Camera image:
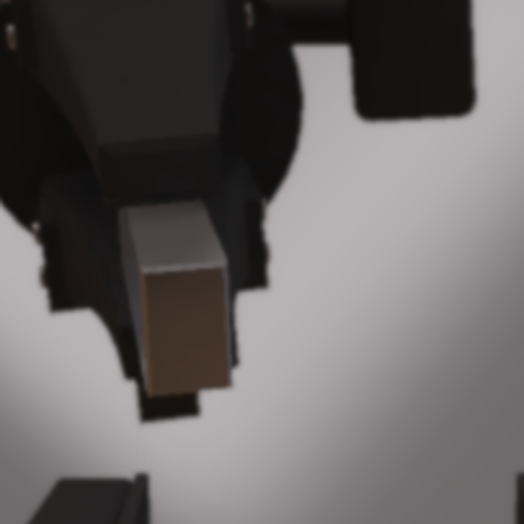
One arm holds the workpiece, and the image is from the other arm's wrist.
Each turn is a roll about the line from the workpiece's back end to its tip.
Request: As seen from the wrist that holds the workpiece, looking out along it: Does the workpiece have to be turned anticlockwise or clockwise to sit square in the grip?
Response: Clockwise
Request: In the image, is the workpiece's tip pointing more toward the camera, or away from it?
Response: Toward
